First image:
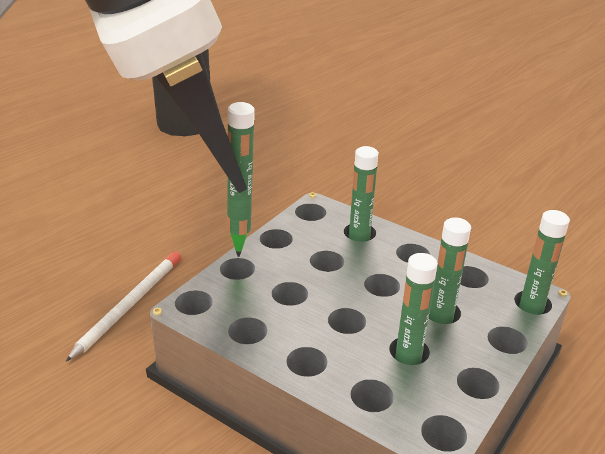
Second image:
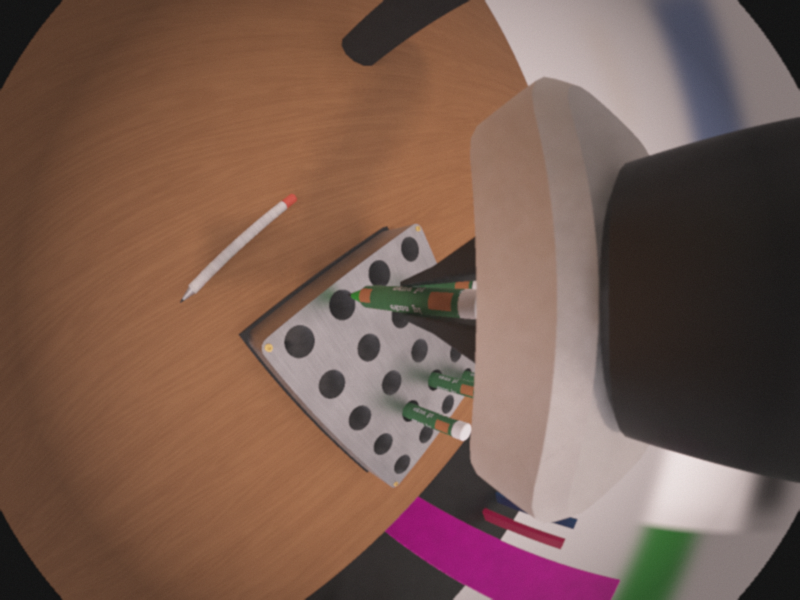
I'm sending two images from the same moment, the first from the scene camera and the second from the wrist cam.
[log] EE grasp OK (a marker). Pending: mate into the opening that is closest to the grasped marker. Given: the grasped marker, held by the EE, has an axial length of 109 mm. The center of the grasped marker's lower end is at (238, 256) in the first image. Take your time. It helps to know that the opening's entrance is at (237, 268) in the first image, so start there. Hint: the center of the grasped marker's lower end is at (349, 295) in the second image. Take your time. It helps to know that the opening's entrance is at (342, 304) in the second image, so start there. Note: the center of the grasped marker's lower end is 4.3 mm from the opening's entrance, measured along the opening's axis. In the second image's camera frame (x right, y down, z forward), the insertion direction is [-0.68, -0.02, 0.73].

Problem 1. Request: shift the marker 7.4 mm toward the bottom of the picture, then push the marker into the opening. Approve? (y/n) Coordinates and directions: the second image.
Yes. It's already straight, so go ahead.

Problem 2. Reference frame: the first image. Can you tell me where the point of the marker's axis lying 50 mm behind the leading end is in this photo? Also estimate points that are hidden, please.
(239, 193)

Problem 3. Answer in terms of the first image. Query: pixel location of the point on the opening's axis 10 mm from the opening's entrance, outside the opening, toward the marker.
(237, 256)

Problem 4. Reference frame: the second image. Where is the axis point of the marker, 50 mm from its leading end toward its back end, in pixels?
(396, 298)

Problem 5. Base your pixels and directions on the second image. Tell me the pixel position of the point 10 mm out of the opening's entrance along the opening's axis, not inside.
(349, 305)

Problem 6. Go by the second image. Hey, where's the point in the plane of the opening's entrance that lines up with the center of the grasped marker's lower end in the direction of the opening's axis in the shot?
(346, 295)

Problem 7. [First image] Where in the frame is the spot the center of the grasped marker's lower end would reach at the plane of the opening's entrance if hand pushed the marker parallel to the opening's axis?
(238, 261)
